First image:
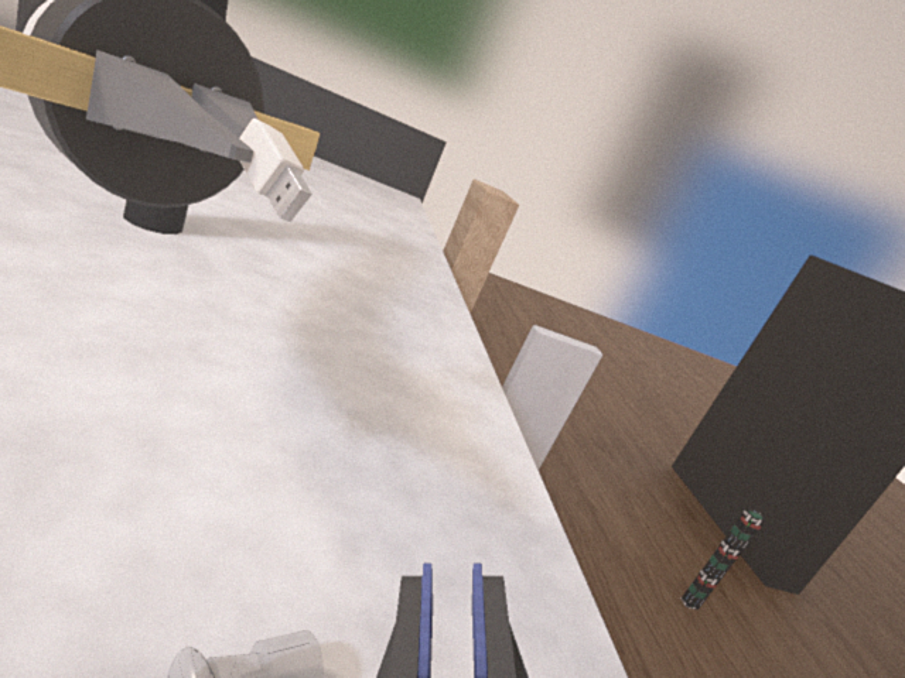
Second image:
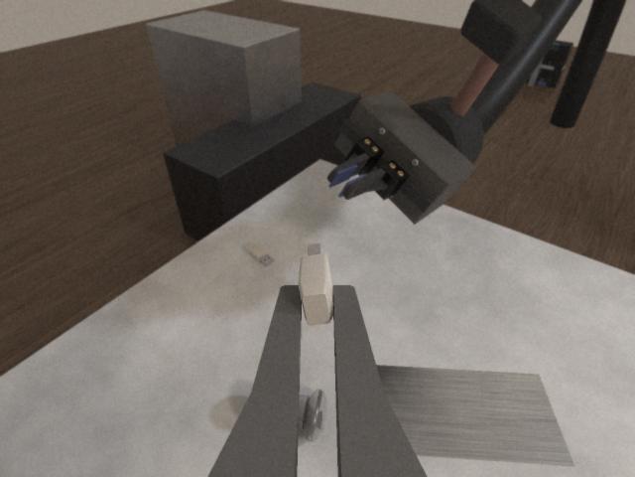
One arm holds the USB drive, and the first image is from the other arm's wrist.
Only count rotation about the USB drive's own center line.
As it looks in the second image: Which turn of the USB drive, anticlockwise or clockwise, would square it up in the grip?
clockwise
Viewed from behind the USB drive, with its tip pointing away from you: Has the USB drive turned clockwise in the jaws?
no
